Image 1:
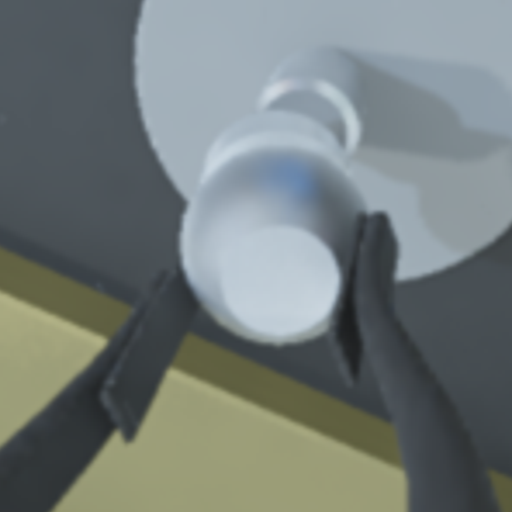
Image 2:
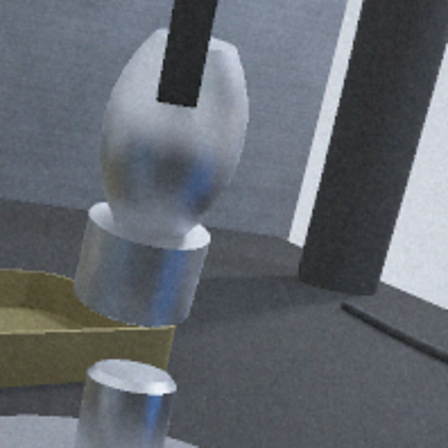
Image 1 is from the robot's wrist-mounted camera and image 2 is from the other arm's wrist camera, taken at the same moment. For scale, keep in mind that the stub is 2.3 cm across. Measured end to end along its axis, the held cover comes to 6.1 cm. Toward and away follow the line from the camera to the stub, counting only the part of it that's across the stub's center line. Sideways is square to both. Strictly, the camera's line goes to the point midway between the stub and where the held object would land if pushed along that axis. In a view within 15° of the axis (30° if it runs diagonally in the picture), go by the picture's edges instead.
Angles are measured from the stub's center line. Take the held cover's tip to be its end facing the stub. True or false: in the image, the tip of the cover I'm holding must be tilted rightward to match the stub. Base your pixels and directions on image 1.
True
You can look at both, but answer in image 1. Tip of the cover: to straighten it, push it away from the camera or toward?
Toward
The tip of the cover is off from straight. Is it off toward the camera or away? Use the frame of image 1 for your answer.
away
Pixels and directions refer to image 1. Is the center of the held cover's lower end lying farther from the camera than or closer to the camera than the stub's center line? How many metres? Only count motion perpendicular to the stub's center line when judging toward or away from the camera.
farther, 0.0060 m
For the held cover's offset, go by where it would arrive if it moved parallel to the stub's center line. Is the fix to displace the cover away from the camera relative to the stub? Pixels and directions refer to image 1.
No
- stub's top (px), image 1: [303, 132]
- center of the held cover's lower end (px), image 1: [278, 182]
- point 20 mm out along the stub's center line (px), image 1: [289, 164]
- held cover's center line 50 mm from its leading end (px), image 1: [280, 259]
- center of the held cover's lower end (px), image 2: [130, 299]
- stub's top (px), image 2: [133, 371]
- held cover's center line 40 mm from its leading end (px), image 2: [171, 137]
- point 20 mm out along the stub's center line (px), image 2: [148, 292]
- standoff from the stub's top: 0.0166 m
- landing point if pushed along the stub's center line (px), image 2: [118, 363]
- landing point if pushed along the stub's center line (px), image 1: [290, 155]
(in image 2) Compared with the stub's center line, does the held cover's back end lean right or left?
right
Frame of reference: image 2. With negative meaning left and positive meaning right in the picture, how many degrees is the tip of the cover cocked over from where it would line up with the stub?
-3°
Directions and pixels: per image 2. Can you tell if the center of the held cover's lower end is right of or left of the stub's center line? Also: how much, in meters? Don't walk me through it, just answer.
left, 0.0040 m
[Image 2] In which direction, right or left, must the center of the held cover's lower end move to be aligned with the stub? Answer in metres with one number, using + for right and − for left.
0.0040
